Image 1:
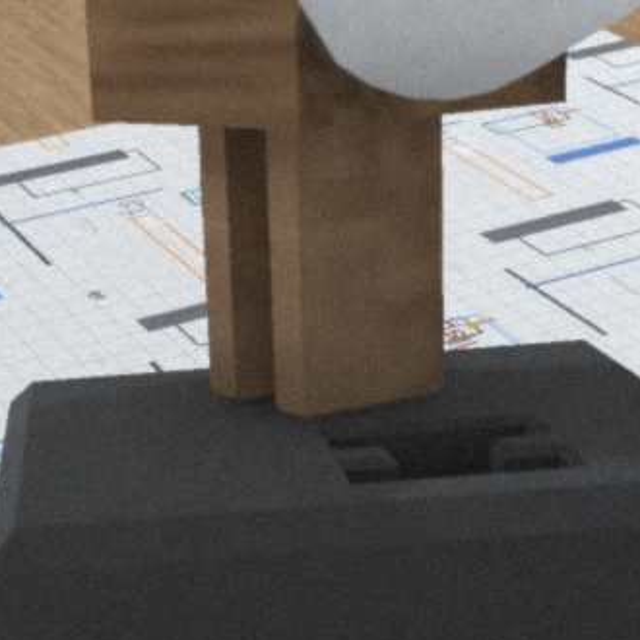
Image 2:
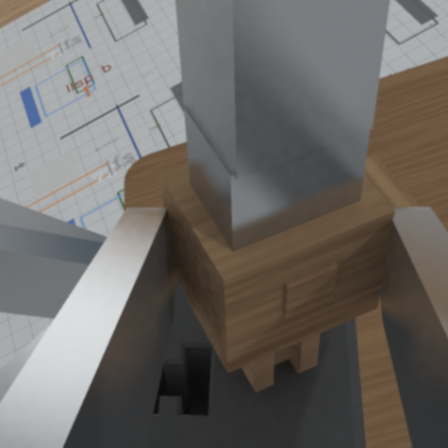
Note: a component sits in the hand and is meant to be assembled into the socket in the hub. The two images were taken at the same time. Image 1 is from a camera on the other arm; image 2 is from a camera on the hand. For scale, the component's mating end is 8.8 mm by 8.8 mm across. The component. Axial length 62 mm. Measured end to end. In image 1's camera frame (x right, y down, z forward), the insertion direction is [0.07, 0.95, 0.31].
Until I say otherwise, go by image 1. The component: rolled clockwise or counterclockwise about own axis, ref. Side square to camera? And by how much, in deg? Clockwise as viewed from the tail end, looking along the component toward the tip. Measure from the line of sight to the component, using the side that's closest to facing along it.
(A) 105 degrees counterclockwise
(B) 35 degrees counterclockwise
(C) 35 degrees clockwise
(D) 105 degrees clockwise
B
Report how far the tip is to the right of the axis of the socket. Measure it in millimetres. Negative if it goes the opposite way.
-5.8
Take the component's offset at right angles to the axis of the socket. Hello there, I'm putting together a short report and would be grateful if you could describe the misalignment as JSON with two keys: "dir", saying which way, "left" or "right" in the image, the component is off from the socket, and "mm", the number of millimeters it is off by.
{"dir": "left", "mm": 5.8}
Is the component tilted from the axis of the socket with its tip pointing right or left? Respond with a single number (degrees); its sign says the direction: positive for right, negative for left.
-1
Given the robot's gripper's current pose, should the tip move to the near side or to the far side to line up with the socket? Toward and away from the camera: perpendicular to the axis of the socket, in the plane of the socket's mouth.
Near side
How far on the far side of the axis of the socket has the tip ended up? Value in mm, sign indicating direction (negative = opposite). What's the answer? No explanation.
11.8
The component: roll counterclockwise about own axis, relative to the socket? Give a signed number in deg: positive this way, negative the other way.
28
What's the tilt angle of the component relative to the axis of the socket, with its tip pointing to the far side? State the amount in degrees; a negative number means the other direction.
-1
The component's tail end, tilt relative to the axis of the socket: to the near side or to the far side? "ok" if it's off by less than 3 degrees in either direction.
ok
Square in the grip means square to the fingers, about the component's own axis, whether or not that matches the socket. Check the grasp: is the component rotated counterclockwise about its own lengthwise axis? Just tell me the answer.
Yes
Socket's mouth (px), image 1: (444, 446)
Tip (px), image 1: (325, 392)
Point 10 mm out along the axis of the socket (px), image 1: (440, 228)
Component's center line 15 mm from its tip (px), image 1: (317, 99)
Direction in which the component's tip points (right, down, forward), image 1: [0.06, 0.95, 0.30]
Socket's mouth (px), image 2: (171, 377)
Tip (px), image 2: (269, 353)
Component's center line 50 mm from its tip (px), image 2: (276, 55)
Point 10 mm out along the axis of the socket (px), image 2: (165, 334)
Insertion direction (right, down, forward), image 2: [0.08, 0.69, 0.72]
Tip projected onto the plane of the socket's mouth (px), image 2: (269, 354)
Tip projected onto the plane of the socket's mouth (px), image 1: (325, 396)
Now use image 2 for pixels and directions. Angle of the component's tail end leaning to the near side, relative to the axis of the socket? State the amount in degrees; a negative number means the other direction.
1
